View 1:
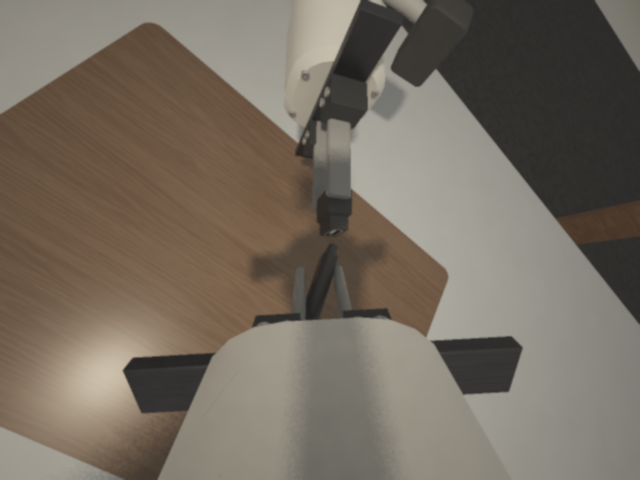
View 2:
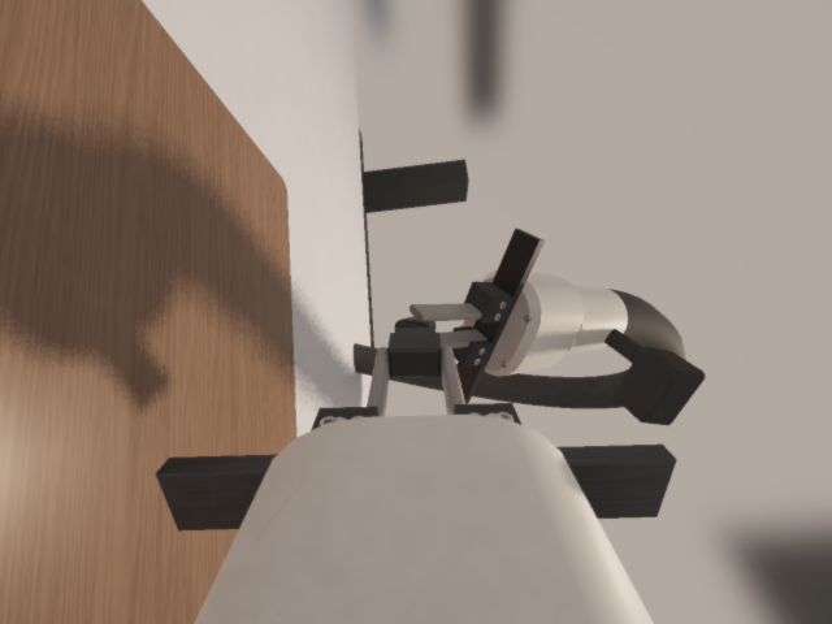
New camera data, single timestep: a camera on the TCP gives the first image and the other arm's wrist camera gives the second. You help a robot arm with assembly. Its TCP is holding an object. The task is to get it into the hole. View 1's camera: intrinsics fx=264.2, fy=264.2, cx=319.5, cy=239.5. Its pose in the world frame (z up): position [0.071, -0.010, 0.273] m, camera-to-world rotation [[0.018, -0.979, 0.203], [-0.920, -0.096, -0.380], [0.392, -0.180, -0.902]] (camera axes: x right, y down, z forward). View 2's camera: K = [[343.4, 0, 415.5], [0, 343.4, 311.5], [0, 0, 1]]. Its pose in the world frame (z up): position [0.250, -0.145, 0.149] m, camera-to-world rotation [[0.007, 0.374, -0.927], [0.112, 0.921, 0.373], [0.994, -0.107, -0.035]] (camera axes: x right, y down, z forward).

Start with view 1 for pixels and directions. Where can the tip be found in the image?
(331, 248)
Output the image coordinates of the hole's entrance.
(333, 232)
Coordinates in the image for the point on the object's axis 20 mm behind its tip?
(321, 280)
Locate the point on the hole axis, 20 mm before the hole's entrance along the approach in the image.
(333, 267)
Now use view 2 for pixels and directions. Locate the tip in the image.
(409, 330)
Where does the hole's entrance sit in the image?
(415, 338)
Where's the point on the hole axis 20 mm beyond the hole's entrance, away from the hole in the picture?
(415, 320)
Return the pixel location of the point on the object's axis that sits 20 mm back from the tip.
(416, 327)
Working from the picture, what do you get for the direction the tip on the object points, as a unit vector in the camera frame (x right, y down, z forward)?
[-0.15, 0.03, -0.99]
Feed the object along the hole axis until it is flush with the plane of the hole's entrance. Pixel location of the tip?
(409, 337)
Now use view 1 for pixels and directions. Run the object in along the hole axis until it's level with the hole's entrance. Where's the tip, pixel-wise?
(331, 233)
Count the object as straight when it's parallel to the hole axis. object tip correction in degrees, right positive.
-16
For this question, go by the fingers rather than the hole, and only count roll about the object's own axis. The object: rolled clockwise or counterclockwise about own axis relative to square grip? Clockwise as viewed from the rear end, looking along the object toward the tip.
Clockwise
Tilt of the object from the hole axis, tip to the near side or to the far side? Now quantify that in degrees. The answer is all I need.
Far side, 15°
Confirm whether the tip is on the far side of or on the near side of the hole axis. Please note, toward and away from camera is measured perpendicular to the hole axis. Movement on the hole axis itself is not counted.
Far side
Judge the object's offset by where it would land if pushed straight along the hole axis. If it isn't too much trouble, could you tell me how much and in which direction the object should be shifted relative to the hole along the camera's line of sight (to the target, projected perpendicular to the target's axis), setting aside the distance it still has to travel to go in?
2.6 mm toward the camera
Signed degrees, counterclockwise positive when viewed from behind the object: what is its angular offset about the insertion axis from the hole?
+7
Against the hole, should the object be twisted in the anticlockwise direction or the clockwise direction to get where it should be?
clockwise
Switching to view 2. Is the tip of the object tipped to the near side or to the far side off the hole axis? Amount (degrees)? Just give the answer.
Near side, 20°
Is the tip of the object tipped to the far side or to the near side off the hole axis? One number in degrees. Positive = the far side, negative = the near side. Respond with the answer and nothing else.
-20
